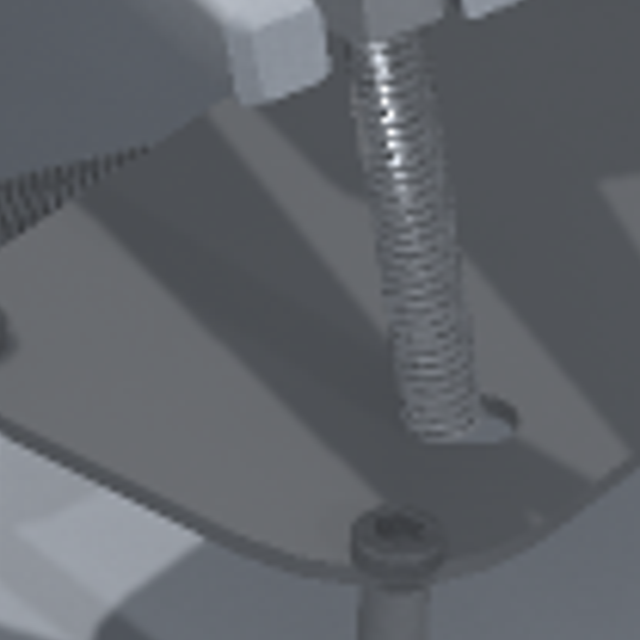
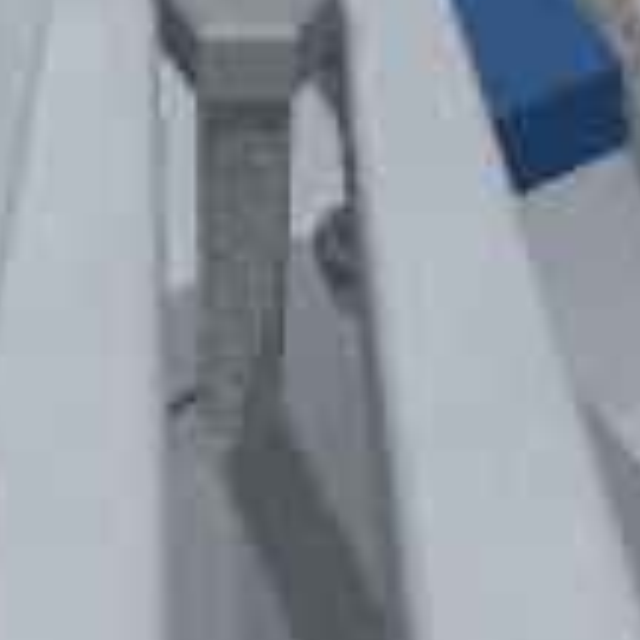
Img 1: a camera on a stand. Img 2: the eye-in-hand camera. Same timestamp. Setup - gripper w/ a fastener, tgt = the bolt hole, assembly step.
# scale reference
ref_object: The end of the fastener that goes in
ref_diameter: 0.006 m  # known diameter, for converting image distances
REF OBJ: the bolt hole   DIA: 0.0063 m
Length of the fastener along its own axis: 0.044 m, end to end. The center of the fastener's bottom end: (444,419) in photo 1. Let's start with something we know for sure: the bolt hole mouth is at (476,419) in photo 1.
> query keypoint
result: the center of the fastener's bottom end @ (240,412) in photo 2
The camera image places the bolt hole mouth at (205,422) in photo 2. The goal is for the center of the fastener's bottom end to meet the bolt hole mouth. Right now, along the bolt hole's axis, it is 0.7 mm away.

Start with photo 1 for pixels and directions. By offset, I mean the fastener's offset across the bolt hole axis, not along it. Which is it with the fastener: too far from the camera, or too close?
Too close to the camera, 1.2 mm.
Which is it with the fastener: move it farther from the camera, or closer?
Move it farther from the camera, 1.2 mm.
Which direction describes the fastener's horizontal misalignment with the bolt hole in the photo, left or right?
Left
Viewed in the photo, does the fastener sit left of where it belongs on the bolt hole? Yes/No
Yes
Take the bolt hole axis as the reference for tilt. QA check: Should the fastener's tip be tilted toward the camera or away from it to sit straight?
The tip should be tilted 6° toward the camera.
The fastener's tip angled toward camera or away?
away
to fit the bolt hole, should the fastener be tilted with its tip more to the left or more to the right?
left
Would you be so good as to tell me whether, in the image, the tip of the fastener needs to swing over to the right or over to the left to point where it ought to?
It needs to swing 10° over to the left.
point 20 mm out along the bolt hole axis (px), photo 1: (494,184)
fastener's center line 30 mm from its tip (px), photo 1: (393,87)
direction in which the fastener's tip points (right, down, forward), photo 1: [0.19, 0.67, 0.71]
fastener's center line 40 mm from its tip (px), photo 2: (246,14)
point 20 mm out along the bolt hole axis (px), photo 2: (142,251)
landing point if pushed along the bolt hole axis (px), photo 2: (241,417)
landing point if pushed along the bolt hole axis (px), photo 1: (443,426)
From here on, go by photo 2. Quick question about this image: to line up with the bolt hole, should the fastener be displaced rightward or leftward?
It should be displaced leftward.
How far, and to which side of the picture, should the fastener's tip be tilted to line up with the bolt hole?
11° to the right
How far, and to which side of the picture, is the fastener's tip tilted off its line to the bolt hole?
11° to the left
